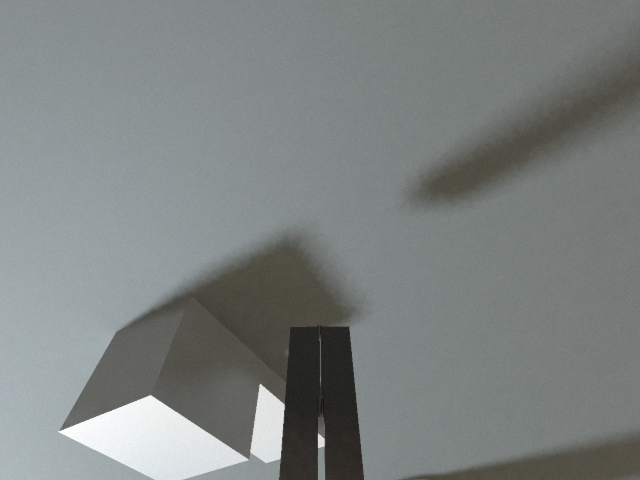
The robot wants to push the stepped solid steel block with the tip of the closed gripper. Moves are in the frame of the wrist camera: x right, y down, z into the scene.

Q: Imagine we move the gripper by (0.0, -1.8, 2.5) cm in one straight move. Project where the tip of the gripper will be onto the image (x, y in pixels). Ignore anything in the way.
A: (319, 276)

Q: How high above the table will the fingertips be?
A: 1.2 cm

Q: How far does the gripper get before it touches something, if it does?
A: All the way
